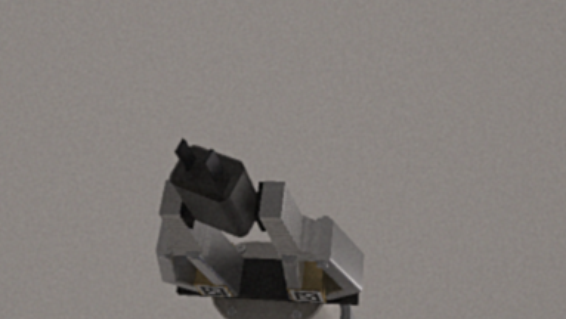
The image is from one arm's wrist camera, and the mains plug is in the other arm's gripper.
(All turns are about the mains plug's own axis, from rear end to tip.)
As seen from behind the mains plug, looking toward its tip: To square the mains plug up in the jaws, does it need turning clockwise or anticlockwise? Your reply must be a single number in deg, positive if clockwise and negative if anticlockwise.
20
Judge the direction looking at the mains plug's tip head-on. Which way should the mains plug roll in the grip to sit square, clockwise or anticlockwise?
Anticlockwise
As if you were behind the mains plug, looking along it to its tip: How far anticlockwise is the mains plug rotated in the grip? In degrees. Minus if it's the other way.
20
